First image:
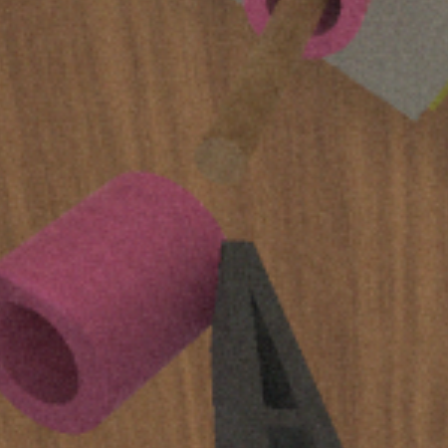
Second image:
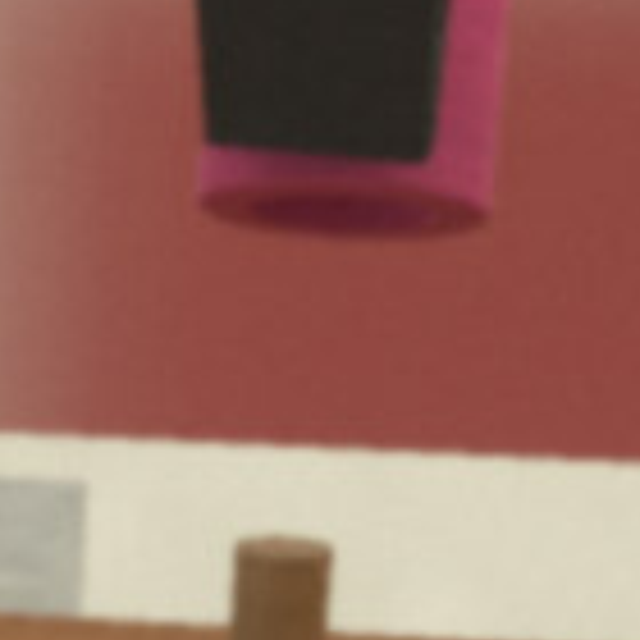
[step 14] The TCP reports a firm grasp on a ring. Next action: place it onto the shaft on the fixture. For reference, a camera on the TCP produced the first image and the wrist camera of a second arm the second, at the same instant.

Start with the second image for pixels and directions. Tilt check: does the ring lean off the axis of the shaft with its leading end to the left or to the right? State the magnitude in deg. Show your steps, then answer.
Leading end at x=341, y=213
10 mm back along its center line: x=356, y=53
If it were straight, that would be at x=352, y=49
The difference has a component of 3.9 px to the right
At about 16.48 px/mm, that's 3.9 / 16.48 = 0.2 mm
Its back end leans asin(0.2 / 10) = 1° that way, so its leading end points to the left
=> Left, 1°
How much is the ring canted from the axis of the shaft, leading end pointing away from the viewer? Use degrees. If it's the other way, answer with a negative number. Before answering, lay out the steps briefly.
If it were straight, the ring would be seen about 82° from end-on
It's seen about 101° from end-on
Its back end leans 101 - 82 = 19° away from the viewer, so its leading end points toward the viewer
=> -19
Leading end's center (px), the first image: x=165, y=248
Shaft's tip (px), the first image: x=220, y=160
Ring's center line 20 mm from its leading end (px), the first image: x=36, y=351
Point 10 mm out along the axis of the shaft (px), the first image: x=196, y=206
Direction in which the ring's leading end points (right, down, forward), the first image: [0.66, -0.43, 0.62]
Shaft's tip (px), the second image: x=283, y=546
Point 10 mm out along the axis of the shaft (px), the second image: x=294, y=393
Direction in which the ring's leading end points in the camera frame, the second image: [-0.09, 1.00, -0.01]
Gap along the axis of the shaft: 21.5 mm
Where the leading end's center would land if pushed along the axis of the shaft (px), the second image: x=317, y=549
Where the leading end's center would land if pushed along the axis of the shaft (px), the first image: x=221, y=144
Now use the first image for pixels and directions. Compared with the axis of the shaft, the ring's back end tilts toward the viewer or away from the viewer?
Away
